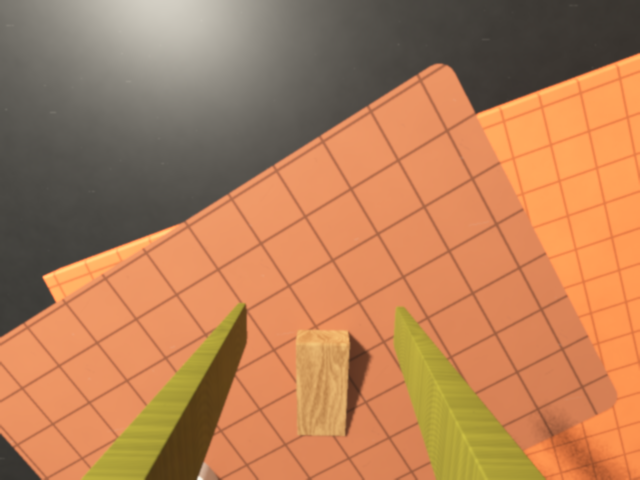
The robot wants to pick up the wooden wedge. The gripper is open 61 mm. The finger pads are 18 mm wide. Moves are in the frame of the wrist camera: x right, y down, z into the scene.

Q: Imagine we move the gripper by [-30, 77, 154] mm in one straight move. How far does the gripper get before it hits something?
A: All the way

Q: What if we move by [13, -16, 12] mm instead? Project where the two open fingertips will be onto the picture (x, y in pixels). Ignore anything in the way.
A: [281, 280] and [419, 283]

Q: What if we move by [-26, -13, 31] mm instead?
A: [205, 282] and [330, 284]

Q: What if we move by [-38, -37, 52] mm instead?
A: [193, 234] and [306, 236]

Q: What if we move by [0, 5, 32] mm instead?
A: [258, 318] and [382, 321]
